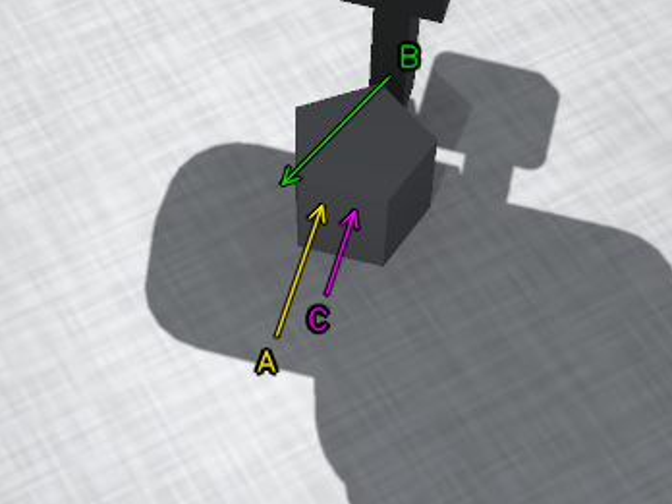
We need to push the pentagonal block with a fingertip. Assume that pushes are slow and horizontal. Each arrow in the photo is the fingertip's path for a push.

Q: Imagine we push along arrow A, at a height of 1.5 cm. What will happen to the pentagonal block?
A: It slides, and turns clockwise by about 5° (seen from above).

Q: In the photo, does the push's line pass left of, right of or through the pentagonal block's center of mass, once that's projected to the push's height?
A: Left of it

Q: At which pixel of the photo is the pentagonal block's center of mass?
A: (358, 176)

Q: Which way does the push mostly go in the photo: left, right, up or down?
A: up
